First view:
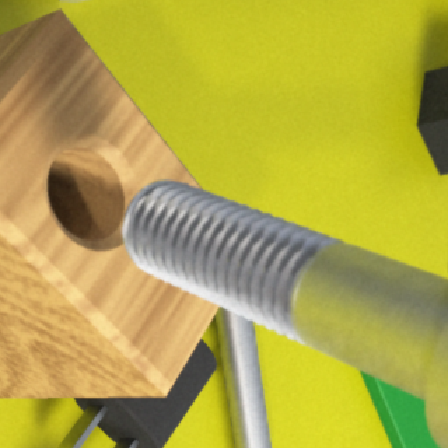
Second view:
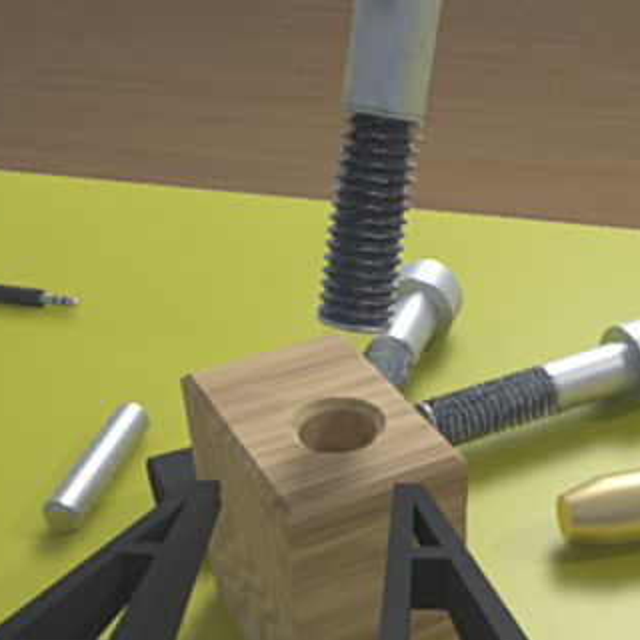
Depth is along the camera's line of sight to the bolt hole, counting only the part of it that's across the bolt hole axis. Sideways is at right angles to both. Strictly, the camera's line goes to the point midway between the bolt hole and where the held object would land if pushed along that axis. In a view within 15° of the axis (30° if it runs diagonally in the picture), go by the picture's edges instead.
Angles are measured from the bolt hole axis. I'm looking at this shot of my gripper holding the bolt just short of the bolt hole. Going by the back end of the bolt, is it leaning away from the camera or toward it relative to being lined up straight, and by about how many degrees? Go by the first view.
Toward the camera, 8°

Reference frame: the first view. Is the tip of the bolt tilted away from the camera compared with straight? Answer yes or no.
yes

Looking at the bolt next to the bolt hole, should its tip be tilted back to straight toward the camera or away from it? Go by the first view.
Its tip should be tilted back toward the camera.

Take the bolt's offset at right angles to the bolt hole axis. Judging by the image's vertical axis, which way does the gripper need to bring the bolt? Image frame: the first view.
Up

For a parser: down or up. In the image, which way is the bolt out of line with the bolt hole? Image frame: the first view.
down

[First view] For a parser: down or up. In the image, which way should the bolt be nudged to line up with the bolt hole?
up

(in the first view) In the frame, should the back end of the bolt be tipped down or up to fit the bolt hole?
up

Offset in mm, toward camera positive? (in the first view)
3.4 mm

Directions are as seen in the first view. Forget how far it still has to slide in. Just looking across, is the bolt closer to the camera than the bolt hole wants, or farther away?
closer
